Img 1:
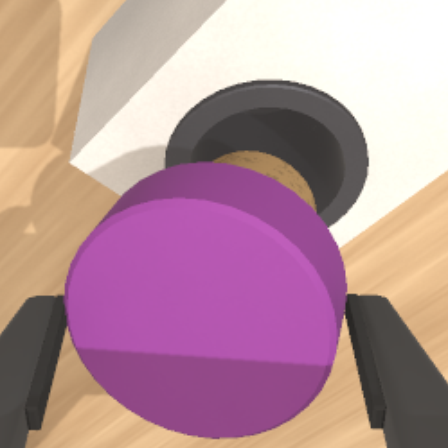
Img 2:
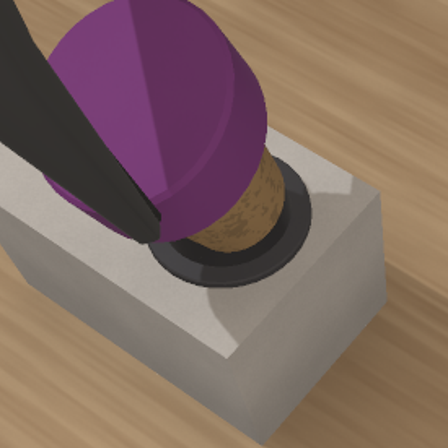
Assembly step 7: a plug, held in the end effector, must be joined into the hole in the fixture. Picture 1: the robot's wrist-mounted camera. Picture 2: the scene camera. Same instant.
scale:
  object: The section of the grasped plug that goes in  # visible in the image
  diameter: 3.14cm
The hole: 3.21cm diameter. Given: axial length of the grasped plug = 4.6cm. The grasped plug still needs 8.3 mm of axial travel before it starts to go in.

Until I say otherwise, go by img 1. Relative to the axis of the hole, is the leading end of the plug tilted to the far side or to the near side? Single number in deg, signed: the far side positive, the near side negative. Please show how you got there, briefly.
Leading end at (251, 212)
30 mm back along its center line: (217, 283)
If it were straight, that would be at (257, 324)
The difference has a component of 34.2 px to the near side
At about 3.91 px/mm, that's 34.2 / 3.91 = 8.7 mm
Its rear end leans asin(8.7 / 30) = 17° that way, so its leading end points to the far side
So: 17

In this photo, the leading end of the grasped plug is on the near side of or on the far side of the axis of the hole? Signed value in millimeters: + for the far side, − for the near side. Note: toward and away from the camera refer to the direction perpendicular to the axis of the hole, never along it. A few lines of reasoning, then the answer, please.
Img 1: leading end at (251, 212), hole at (266, 173)
Img 2: leading end at (233, 199), hole at (226, 212)
Let g be the gap along the axis, d the offset away from img 1's camera, and s the offset to the right in img 1
s ≈ -3.4 mm
In img 1 it looks 7.5 mm out along the axis: 0.62 g + 0.78 d + 0.01 s = 7.5
In img 2 it looks 2.6 mm across the axis (right is positive): 0.99 d + 0.13 s = 2.6
Solving: g = 8.3 mm, d = 3.1 mm
So: 3.1

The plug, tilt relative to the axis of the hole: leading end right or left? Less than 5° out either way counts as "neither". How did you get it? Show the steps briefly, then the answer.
Leading end at (251, 212)
30 mm back along its center line: (217, 283)
If it were straight, that would be at (257, 324)
The difference has a component of 36.1 px left
At about 5.76 px/mm, that's 36.1 / 5.76 = 6.3 mm
Its rear end leans asin(6.3 / 30) = 12° that way, so its leading end points right
So: Right
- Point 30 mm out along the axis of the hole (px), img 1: (273, 277)
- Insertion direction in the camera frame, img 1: [-0.01, -0.73, 0.68]
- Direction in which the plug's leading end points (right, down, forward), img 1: [0.22, -0.50, 0.84]
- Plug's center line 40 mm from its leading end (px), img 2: (141, 114)
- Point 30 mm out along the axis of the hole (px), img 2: (198, 121)
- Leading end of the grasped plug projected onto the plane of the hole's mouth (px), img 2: (240, 221)
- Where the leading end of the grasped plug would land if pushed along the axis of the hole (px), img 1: (250, 186)

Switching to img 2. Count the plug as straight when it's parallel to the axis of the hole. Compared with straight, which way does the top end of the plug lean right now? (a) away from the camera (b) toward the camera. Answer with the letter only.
b

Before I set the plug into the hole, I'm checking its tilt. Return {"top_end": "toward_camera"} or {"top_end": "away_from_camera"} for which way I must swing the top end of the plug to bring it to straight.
{"top_end": "away_from_camera"}
